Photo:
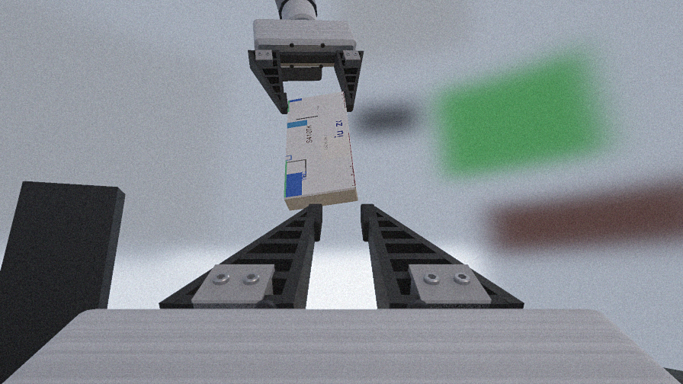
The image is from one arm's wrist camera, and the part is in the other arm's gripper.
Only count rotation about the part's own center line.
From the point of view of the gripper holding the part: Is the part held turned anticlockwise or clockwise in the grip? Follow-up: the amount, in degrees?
14.5° clockwise

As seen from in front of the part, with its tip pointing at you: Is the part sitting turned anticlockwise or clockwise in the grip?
anticlockwise

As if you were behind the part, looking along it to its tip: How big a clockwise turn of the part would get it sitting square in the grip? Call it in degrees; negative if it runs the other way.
-14.5
